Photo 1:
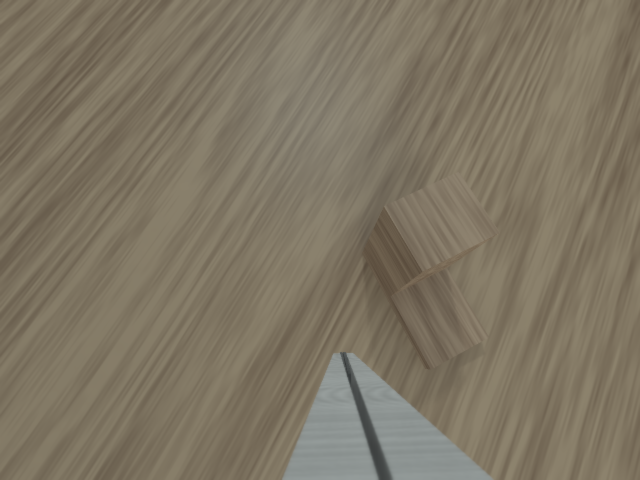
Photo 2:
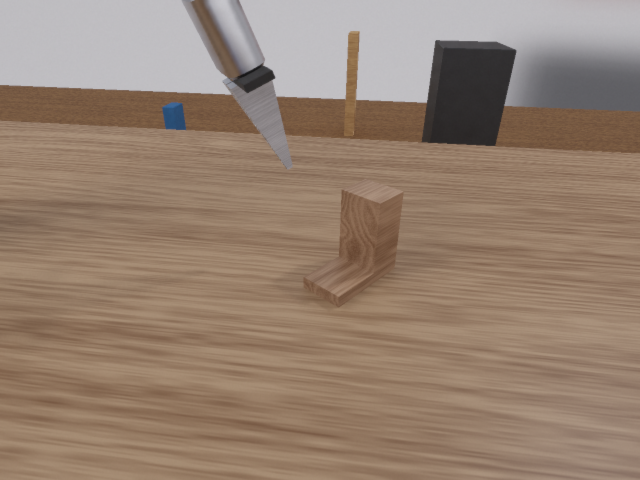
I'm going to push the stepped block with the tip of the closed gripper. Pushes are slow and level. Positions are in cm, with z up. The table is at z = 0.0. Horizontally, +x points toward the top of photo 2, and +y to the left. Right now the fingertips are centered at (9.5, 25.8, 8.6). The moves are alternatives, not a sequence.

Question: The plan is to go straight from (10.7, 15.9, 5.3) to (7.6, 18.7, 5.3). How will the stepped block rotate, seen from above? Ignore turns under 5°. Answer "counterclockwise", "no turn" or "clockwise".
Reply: no turn

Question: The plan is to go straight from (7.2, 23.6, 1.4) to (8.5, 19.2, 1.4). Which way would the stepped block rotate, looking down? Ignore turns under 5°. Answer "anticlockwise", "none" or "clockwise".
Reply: clockwise

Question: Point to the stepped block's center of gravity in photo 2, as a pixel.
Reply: (364, 238)
